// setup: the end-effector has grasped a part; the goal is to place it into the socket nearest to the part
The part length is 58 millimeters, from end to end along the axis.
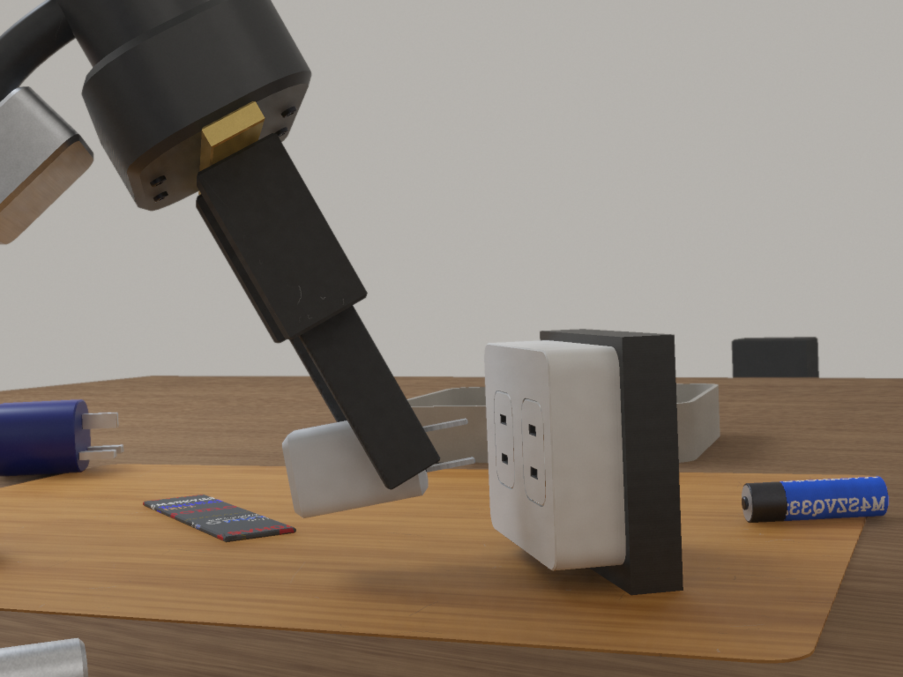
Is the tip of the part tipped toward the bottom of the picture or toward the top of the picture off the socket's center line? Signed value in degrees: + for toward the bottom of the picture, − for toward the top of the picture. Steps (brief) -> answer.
Tip at [471, 440]
50 mm back along its center line: [317, 470]
If it were straight, that would be at [315, 450]
The difference has a component of 19.8 px toward the bottom of the picture
At about 3.17 px/mm, that's 19.8 / 3.17 = 6.2 mm
Its rear end leans asin(6.2 / 50) = 7° that way, so its tip points toward the top of the picture
Answer: -7
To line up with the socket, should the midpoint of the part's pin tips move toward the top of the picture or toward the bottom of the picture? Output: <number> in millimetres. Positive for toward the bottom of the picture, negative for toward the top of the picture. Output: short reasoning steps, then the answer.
Tip at [471, 440], socket at [504, 439]
Gap along the axis ≈ 10.9 mm
Pushed straight in, it lands at [504, 438]
Its miss has a component of 0.9 px toward the top of the picture
Scale that way ≈ 3.11 px/mm
Offset = 0.9 / 3.11 = 0.3 mm
Answer: 0.3
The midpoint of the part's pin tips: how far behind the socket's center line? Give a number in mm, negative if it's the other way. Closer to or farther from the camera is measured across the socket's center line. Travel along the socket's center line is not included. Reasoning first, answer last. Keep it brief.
Tip at [471, 440], socket at [504, 439]
Gap along the axis ≈ 10.9 mm
Pushed straight in, it lands at [504, 438]
Its miss has a component of 0.2 px toward the viewer
Scale that way ≈ 0.74 px/mm
Offset = 0.2 / 0.74 = 0.3 mm
Answer: -0.3
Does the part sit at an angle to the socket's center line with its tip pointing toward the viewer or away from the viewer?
toward
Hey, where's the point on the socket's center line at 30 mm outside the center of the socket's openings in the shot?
[412, 445]
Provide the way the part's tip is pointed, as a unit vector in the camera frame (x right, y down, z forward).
[0.98, -0.19, 0.02]
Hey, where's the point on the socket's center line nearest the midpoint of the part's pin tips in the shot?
[471, 441]
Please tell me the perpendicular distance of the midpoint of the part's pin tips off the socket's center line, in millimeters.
0.4 mm
